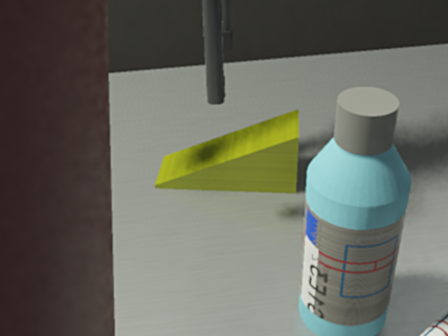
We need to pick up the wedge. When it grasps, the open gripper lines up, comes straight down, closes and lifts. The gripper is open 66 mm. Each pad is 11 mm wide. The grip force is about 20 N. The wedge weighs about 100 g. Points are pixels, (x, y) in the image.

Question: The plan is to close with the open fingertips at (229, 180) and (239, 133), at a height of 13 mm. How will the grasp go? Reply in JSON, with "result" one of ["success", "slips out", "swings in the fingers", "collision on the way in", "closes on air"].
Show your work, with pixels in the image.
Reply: Way in: clear.
The fingers overlap it by 18 mm from their tips.
Width at the pads: 40 mm
Once gripped, the pads press on it head-on.
Weight: about 100 g
Center of mass: (247, 158), 11 mm horizontally from the middle of where it's gripped
The pads can hold that.
Answer: {"result": "success"}
